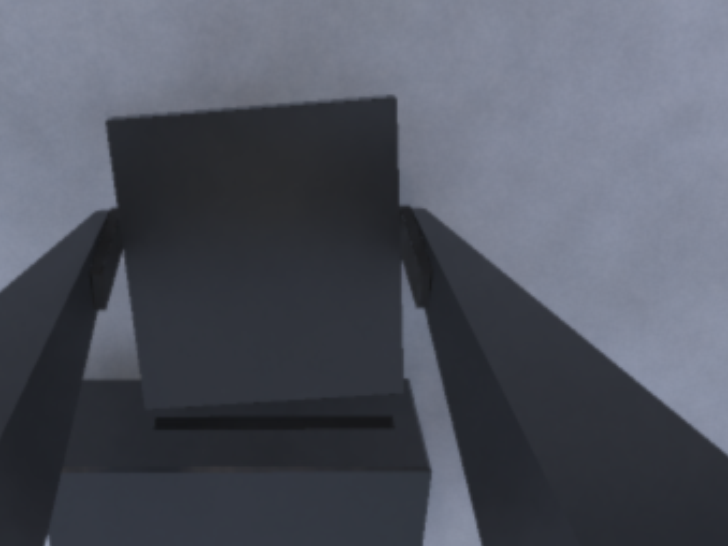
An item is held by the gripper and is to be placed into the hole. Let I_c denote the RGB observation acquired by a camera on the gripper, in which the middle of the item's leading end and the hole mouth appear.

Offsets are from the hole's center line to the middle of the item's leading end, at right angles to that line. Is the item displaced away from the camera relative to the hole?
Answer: No
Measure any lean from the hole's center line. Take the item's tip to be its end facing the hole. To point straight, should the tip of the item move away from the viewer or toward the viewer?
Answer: away
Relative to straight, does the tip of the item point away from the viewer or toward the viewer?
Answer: toward
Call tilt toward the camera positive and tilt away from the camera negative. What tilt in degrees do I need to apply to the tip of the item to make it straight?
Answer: -10°
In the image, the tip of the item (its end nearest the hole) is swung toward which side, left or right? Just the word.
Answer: right
